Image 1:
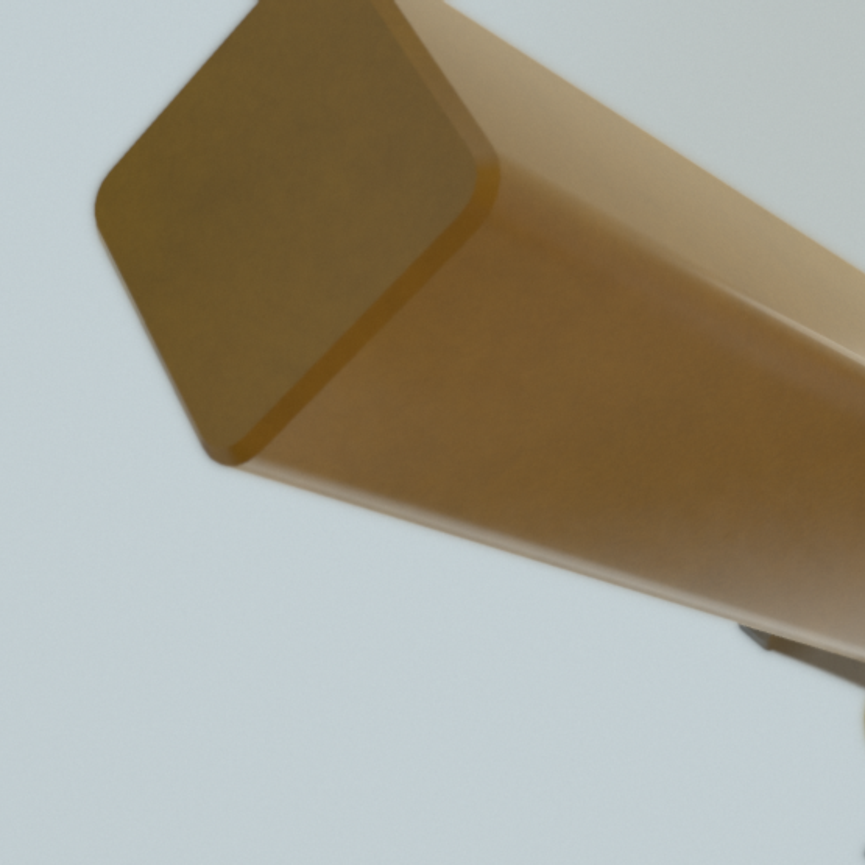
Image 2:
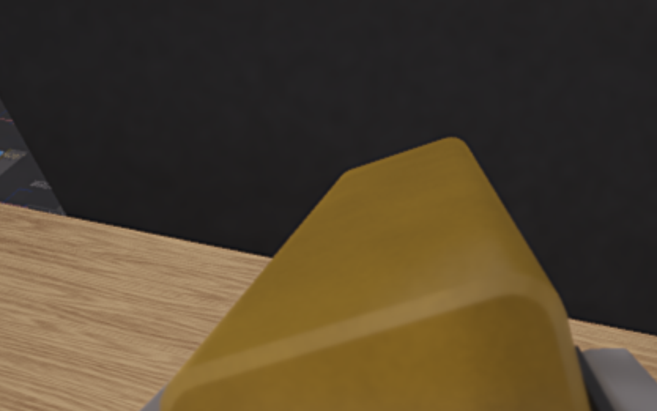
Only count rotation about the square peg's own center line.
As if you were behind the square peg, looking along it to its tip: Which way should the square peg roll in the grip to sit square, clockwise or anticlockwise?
Clockwise
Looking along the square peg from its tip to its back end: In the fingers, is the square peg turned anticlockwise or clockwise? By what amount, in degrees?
Clockwise, 16°
